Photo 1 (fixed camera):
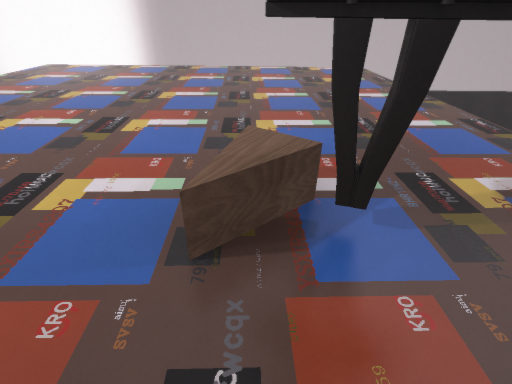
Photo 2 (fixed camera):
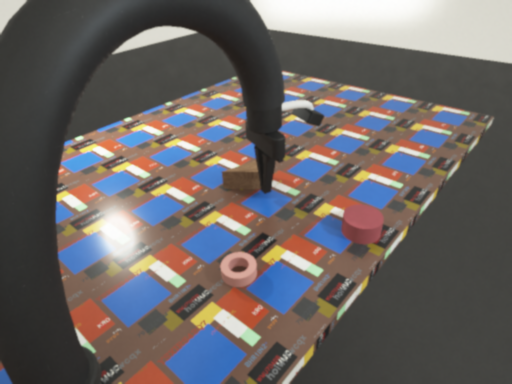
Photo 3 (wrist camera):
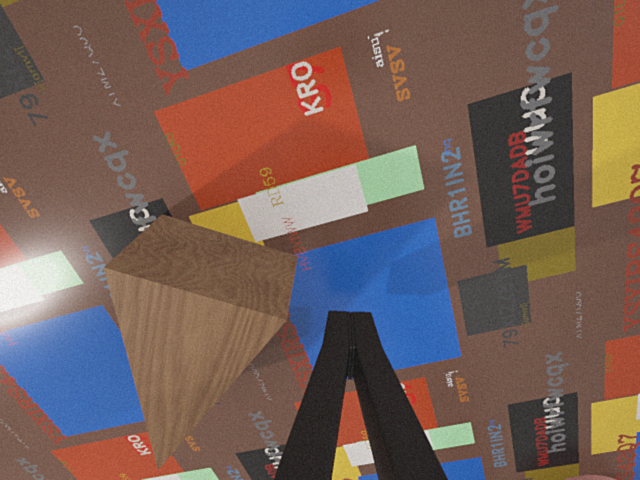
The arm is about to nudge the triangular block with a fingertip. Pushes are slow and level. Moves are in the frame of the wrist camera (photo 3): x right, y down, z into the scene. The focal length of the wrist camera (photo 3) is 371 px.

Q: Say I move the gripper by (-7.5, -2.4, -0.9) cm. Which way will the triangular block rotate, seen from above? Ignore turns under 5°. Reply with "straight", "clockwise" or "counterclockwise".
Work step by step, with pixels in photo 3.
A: The push goes from (348, 326) to (152, 269).
In photo 3, it goes mostly left.
The center of mass is at (201, 325). Projected to the push's height, it's at (204, 319).
The push's line passes above the center of mass.
Pushing left, above the center of mass, turns it counterclockwise.
Answer: counterclockwise
